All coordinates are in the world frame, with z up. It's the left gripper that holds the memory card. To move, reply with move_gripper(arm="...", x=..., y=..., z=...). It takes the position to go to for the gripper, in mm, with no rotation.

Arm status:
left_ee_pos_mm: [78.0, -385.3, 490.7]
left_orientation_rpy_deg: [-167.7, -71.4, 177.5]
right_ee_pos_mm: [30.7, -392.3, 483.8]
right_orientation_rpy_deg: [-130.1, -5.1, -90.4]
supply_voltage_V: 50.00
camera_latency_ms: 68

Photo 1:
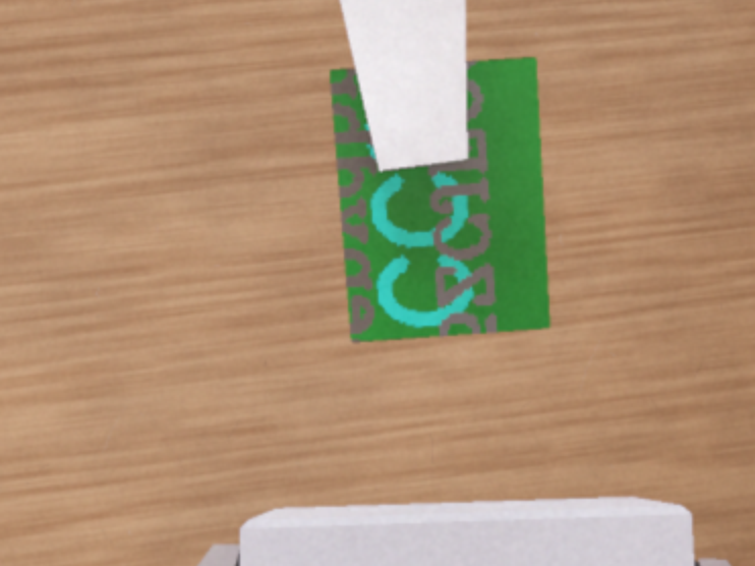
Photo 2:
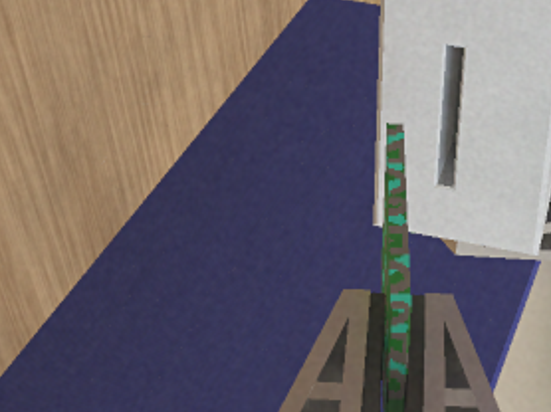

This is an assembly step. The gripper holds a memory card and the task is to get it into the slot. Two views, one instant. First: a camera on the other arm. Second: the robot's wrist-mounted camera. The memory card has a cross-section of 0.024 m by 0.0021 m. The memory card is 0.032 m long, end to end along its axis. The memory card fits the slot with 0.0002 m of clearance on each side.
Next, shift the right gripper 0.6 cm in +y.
move_gripper(arm="right", x=30.7, y=-386.3, z=483.8)
